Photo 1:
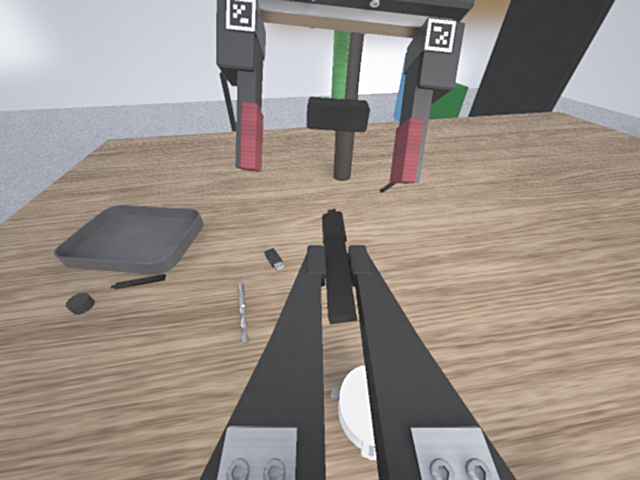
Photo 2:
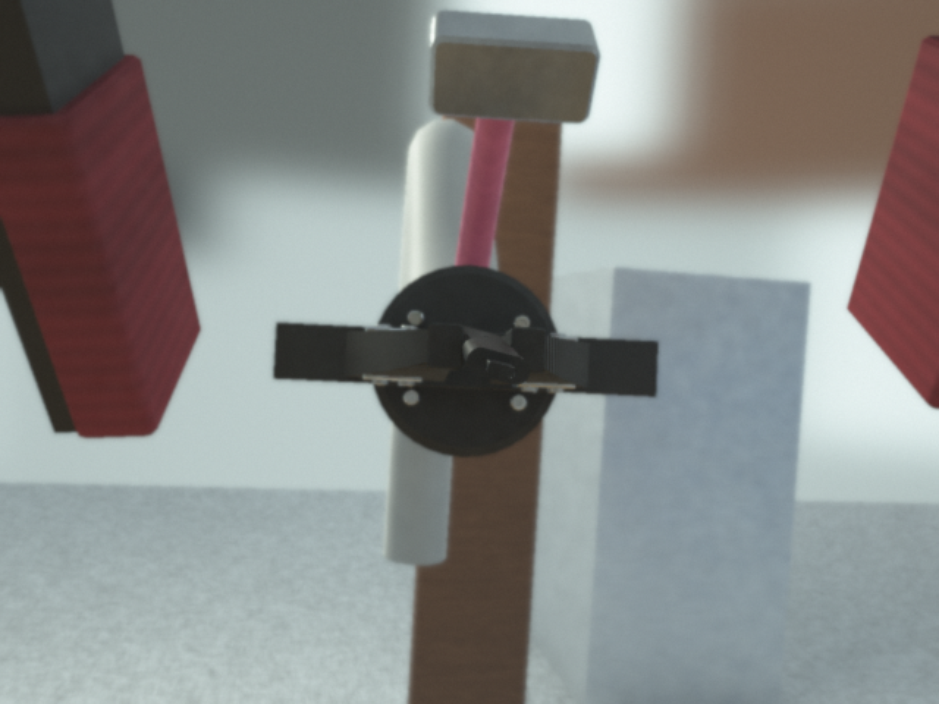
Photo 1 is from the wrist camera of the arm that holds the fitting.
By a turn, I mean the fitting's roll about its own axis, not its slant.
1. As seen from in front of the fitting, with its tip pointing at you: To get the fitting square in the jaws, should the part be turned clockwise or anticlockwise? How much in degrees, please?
13 degrees anticlockwise
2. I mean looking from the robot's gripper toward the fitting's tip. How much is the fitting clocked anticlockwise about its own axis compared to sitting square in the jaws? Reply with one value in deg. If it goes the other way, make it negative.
+13
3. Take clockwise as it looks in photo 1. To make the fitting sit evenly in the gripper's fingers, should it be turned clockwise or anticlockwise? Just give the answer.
Clockwise
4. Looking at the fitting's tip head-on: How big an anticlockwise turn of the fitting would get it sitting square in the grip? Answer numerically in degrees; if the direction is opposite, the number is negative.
+13
